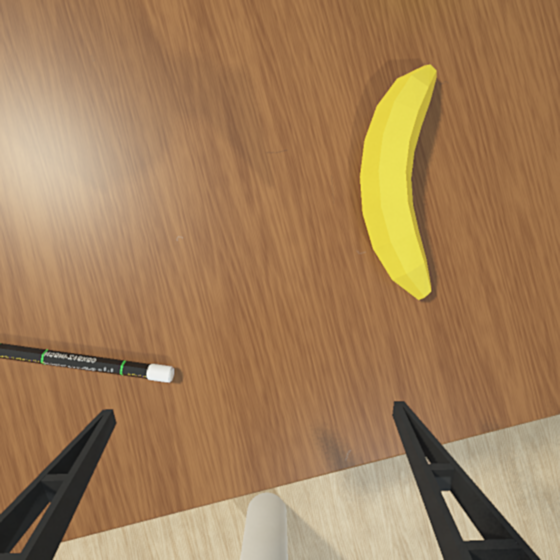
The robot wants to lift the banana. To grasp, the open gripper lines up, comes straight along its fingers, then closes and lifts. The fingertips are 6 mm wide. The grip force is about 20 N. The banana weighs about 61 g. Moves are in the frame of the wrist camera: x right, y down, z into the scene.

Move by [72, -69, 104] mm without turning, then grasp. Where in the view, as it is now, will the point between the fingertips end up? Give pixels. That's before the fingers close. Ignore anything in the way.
[383, 239]

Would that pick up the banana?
Yes
